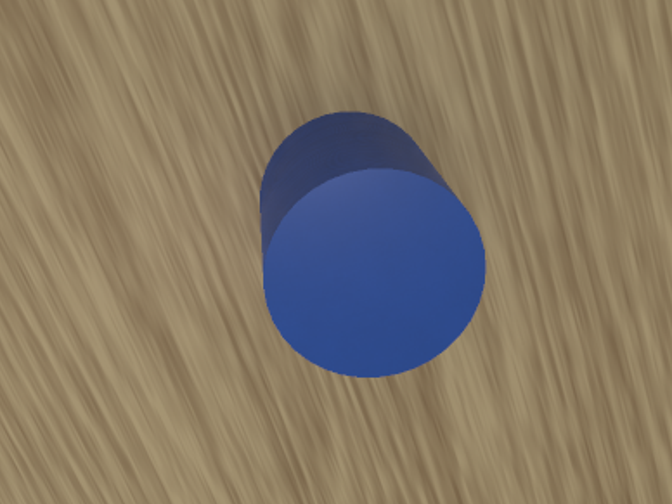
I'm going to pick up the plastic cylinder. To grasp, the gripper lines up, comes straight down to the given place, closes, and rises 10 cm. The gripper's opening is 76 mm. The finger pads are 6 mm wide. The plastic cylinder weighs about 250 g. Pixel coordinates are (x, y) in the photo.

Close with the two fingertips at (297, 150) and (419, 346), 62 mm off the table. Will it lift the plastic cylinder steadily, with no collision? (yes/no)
yes
